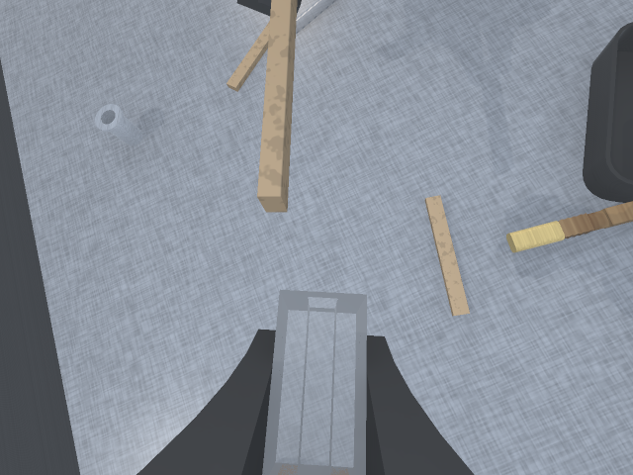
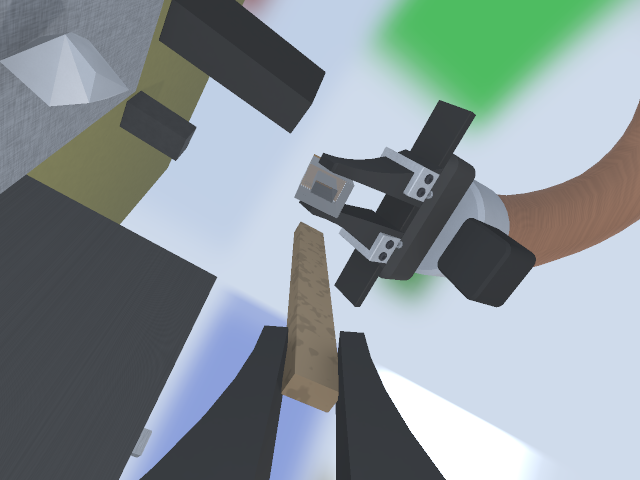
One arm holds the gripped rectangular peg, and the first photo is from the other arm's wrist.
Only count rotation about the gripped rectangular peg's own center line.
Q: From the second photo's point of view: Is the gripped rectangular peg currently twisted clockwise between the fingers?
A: Yes
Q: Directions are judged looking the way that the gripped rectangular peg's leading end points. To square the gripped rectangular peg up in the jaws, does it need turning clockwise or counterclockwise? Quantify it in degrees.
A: Counterclockwise, 26°
